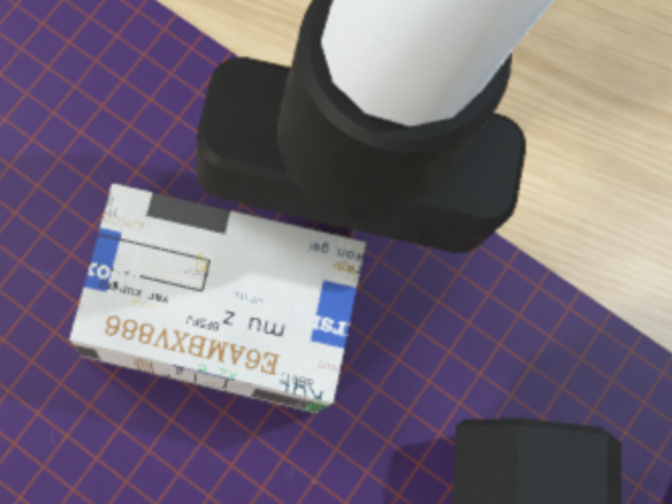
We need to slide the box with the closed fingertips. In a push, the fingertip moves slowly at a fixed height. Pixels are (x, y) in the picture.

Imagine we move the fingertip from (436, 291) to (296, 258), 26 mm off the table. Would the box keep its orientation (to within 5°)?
No.
